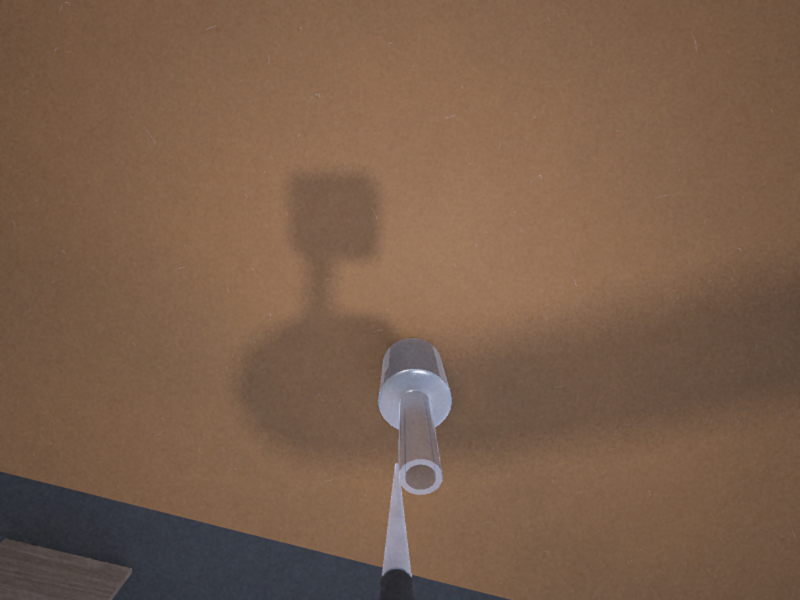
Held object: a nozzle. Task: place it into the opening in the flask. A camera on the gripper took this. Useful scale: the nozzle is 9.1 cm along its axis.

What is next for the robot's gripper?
Tilt the nozzle's rear end 17° further from the camera, pivoting on its tip. Move the nozzle 10 mm to the right and 17 mm further from the camera. Then guide it straight in.
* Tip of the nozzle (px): [396, 464]
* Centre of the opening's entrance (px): [420, 477]
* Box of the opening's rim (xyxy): [404, 464, 436, 489]
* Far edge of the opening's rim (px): [420, 489]
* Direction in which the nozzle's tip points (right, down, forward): [0.00, 0.02, 1.00]
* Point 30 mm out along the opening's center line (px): [425, 545]
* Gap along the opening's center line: 10 mm
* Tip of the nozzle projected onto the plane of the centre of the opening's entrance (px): [396, 447]
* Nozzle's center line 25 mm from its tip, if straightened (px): [395, 523]
